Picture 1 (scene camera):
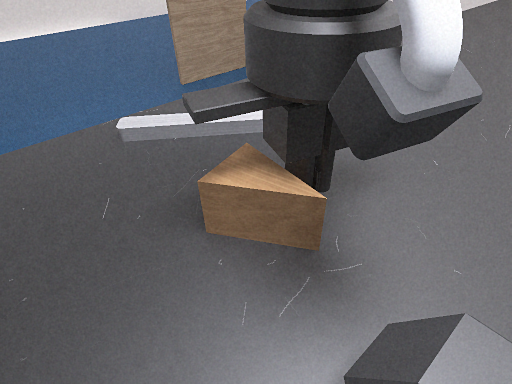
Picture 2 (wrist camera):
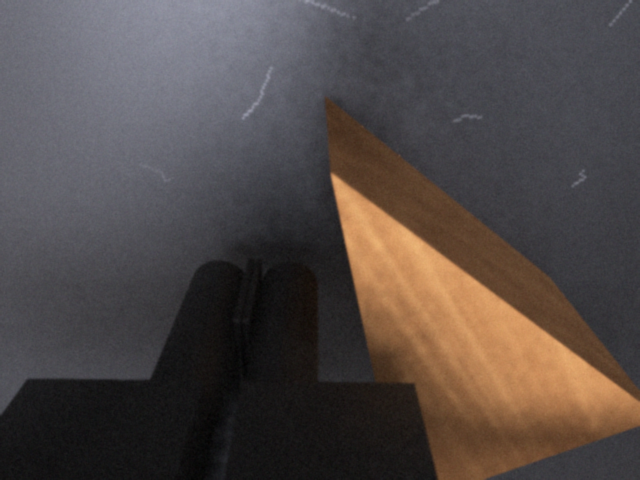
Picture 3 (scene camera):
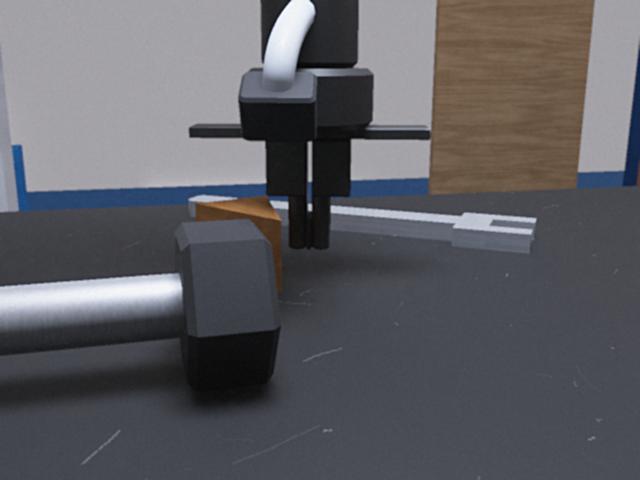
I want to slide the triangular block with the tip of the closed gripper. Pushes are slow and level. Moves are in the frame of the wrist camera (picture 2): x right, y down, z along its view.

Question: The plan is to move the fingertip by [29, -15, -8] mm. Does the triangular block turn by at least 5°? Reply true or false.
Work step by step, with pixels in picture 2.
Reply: The push goes from [257, 307] to [419, 229].
In picture 2, it goes mostly right.
The center of mass is at [443, 311]. Projected to the push's height, it's at [439, 301].
The push's line passes above the center of mass.
Pushing right, above the center of mass, turns it clockwise.
Answer: true
